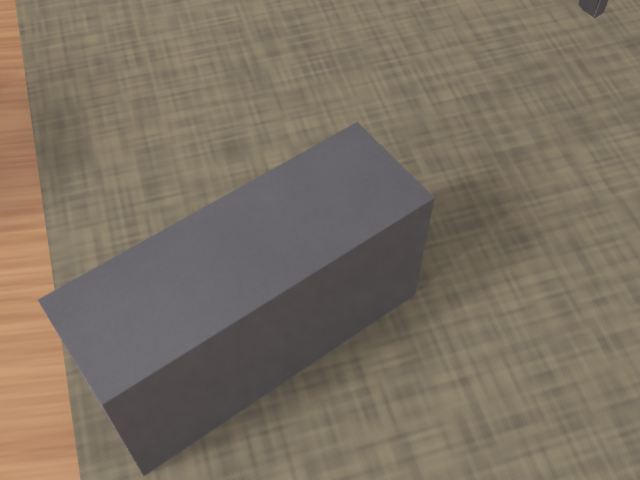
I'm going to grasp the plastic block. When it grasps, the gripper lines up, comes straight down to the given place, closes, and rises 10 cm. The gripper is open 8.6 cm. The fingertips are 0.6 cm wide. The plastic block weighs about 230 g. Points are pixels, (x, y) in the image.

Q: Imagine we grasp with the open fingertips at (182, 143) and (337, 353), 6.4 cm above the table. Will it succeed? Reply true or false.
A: false
